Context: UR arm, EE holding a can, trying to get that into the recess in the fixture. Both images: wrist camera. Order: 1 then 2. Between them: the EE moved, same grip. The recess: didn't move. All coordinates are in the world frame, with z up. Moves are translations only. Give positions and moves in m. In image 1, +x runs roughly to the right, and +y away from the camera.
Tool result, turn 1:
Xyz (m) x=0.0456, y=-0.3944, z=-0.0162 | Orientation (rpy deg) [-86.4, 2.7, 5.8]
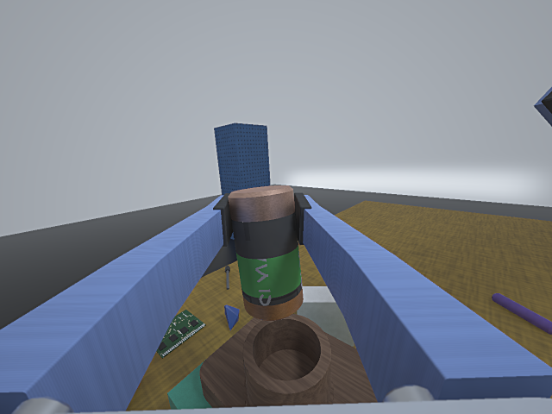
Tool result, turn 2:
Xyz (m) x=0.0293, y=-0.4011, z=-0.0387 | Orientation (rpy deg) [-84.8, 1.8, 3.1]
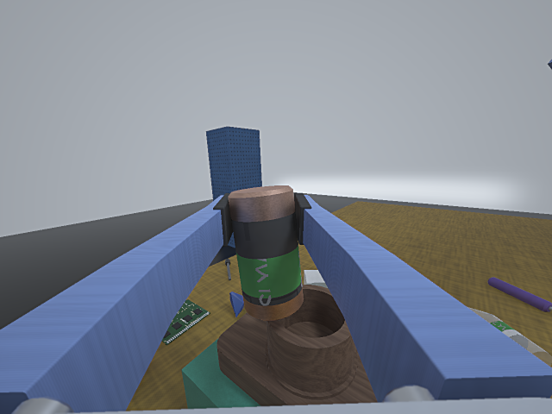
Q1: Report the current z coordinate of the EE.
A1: -0.0387

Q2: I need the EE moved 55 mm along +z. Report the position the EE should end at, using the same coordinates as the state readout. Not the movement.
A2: x=0.0293, y=-0.4011, z=0.0163
